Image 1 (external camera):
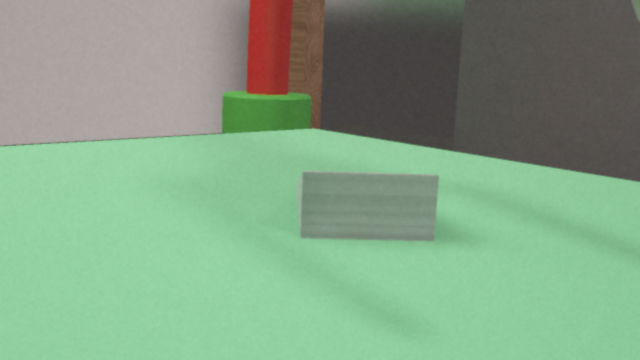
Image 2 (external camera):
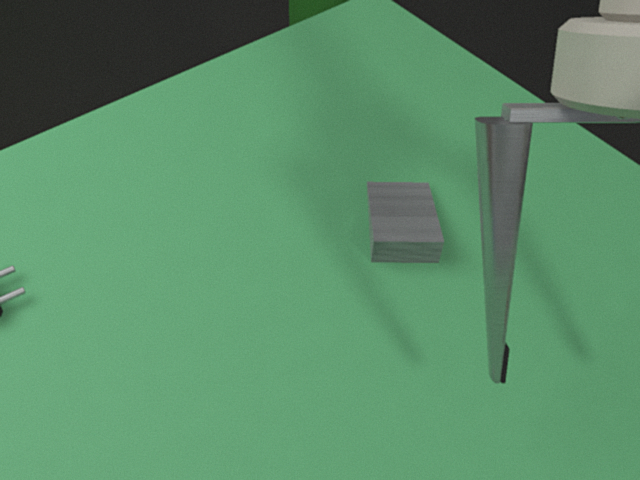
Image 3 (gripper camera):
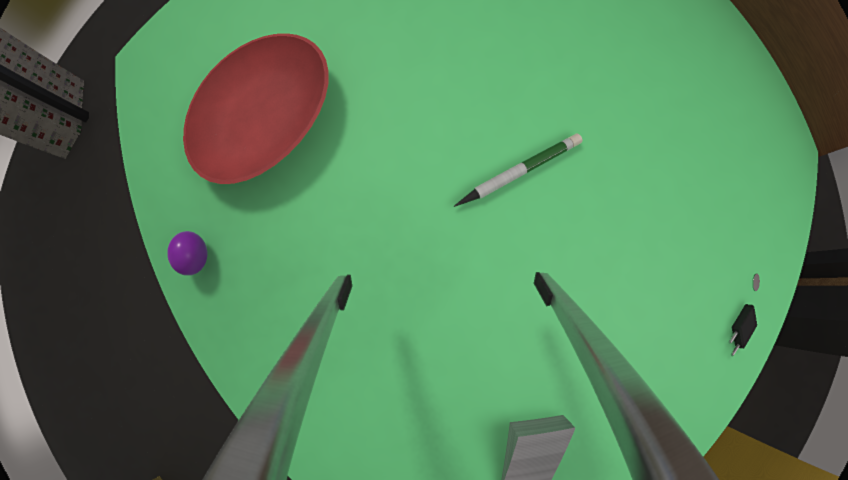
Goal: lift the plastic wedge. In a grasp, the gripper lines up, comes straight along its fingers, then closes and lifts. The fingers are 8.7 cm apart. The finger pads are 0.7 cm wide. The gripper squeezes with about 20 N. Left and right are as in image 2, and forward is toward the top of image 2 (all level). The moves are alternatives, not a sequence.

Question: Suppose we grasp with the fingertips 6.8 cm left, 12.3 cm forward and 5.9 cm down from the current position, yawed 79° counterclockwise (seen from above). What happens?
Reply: A finger hits the plastic wedge on the way in.

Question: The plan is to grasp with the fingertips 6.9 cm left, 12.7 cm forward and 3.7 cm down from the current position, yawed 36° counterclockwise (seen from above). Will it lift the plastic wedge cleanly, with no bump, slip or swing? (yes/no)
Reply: no

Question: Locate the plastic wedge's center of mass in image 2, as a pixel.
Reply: [403, 224]

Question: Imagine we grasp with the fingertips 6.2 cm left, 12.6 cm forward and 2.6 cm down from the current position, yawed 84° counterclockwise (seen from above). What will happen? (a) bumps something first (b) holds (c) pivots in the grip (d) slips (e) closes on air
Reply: e

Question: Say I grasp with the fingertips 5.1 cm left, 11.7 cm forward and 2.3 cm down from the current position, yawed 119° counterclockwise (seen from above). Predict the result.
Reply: The fingers miss it, and close on air.

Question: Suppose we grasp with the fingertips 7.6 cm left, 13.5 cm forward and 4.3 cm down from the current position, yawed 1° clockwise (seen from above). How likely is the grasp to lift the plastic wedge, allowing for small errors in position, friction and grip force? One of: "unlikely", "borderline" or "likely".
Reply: likely

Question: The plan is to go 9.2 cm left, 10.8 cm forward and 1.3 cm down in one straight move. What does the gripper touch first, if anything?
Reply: Nothing

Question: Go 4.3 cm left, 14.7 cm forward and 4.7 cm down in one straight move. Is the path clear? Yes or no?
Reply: No
